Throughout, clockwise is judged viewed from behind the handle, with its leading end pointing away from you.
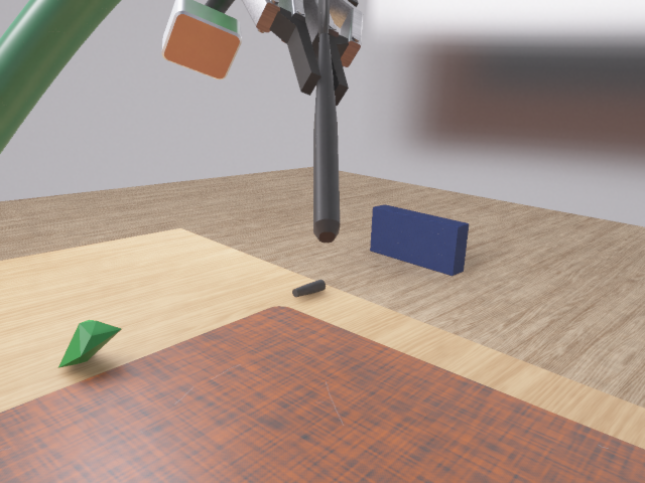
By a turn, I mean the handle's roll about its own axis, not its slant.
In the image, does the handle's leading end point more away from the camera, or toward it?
toward

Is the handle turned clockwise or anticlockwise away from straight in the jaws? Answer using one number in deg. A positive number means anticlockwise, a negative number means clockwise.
-27
